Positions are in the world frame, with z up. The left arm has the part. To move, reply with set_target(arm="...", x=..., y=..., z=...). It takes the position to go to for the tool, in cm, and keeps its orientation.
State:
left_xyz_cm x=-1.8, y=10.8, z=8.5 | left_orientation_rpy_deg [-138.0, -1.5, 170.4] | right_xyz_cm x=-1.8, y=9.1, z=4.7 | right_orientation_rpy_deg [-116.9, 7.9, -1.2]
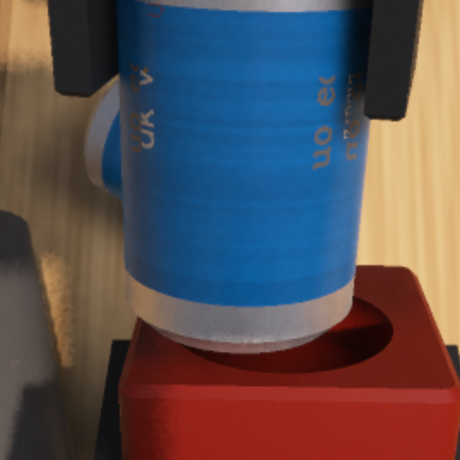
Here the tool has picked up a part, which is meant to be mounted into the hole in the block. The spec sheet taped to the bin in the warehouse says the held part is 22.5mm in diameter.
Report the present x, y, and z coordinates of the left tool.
x=-1.8, y=10.8, z=8.5

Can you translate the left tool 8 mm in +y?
set_target(arm="left", x=-1.8, y=11.6, z=8.5)
